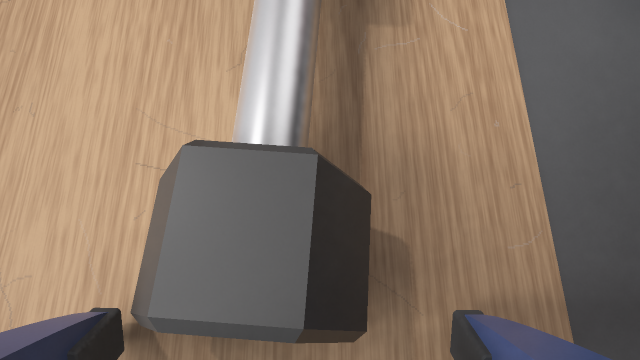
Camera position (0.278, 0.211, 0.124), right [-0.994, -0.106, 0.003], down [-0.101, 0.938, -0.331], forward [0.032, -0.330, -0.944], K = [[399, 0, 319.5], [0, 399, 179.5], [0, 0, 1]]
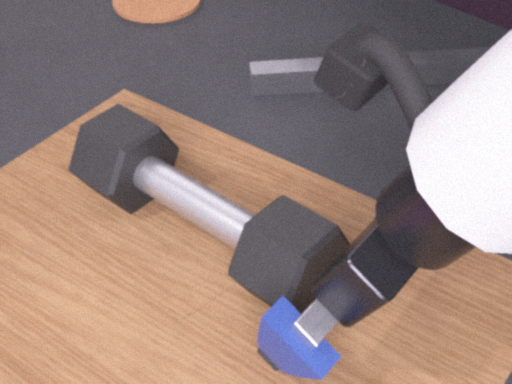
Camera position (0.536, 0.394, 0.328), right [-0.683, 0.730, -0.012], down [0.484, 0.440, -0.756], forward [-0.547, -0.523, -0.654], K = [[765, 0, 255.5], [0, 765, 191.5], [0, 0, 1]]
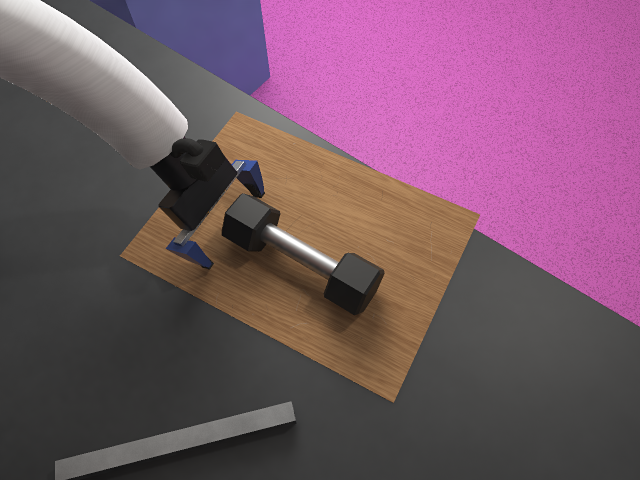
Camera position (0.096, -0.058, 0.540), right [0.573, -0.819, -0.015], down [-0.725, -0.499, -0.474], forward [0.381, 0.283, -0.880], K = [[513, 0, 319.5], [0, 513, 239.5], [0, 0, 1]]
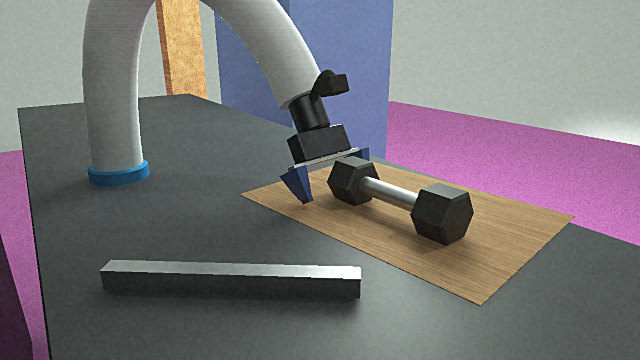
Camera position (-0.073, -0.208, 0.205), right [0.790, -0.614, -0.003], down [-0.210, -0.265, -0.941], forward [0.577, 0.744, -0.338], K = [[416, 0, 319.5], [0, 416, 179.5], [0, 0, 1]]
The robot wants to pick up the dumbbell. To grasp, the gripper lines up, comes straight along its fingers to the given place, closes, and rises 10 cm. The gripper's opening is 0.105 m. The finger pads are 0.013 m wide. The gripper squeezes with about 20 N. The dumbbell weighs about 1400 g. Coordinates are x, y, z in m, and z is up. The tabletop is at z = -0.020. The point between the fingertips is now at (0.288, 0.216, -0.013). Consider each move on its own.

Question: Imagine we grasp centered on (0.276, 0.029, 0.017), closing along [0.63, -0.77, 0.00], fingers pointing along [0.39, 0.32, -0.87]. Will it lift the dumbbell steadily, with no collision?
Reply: No

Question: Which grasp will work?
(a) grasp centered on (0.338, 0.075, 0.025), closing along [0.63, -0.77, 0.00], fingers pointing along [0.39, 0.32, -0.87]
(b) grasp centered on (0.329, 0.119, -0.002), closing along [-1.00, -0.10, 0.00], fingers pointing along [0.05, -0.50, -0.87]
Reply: (b)

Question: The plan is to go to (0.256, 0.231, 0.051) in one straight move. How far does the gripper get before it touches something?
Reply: All the way

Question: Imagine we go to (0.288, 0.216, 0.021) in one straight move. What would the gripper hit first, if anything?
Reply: Nothing
